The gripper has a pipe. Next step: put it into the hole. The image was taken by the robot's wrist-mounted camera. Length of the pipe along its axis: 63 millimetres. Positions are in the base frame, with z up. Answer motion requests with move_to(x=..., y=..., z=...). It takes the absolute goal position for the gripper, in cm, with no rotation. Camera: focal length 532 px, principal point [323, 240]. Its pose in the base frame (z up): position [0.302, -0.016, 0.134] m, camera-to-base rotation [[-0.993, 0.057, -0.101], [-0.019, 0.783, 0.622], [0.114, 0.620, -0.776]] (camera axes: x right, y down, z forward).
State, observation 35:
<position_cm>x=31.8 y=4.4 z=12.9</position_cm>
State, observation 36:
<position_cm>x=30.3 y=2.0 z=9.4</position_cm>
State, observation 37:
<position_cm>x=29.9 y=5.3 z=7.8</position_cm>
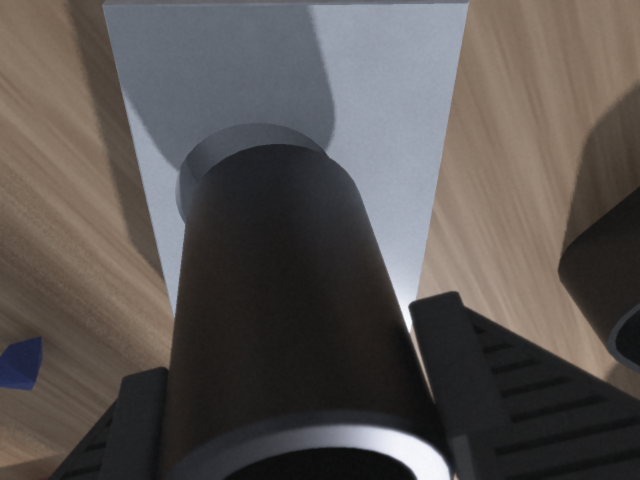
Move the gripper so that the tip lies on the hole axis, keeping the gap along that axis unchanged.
move_to(x=30.3, y=5.5, z=7.8)
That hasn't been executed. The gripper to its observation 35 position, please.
move_to(x=31.8, y=4.4, z=12.9)
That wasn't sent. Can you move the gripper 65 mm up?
move_to(x=29.9, y=5.3, z=14.3)
